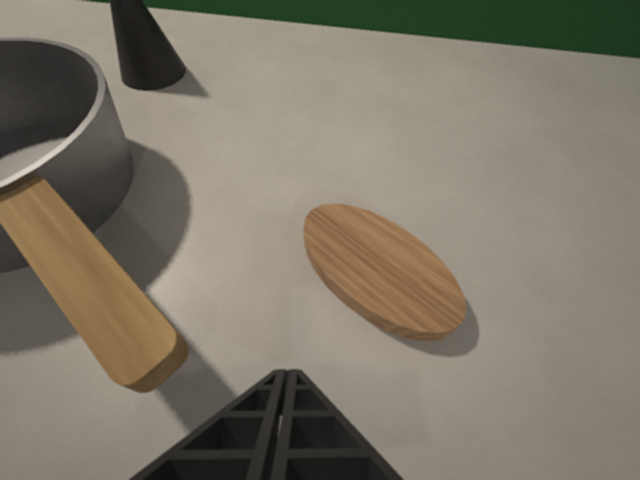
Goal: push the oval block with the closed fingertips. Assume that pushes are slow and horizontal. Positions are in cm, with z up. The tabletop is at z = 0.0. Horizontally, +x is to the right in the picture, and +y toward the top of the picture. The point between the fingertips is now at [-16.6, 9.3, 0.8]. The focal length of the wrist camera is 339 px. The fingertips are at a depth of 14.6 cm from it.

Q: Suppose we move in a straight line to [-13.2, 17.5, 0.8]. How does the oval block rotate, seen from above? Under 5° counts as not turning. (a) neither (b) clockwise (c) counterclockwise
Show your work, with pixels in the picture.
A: The push goes from [287, 375] to [356, 224].
In the picture, it goes mostly up.
The center of mass is at [377, 266].
The push's line passes left of the center of mass.
Pushing up, left of the center of mass, turns it clockwise.
Answer: b
